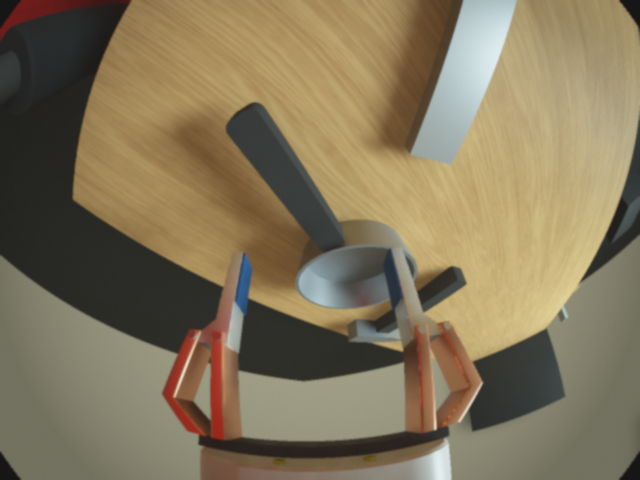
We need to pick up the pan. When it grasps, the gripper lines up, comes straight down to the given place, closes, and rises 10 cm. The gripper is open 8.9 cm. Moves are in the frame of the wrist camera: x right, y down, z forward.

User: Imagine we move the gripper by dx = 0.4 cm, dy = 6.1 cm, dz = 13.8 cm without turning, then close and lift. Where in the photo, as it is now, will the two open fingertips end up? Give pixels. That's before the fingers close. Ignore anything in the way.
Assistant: (286, 300) and (357, 297)

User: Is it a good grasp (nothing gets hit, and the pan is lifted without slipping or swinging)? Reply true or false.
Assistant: false
